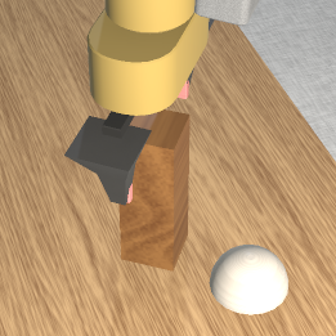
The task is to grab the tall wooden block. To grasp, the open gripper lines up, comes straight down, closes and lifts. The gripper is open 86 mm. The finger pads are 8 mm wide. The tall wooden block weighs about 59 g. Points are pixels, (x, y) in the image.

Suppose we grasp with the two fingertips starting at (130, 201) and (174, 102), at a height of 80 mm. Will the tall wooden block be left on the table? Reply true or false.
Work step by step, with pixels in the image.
Way in: clear.
The fingers overlap it by 17 mm from their tips.
Width at the pads: 30 mm
Once gripped, the pads press on it head-on.
Weight: about 59 g
Center of mass: (154, 189), 0 mm horizontally from the middle of where it's gripped
The pads can hold that.
Answer: false
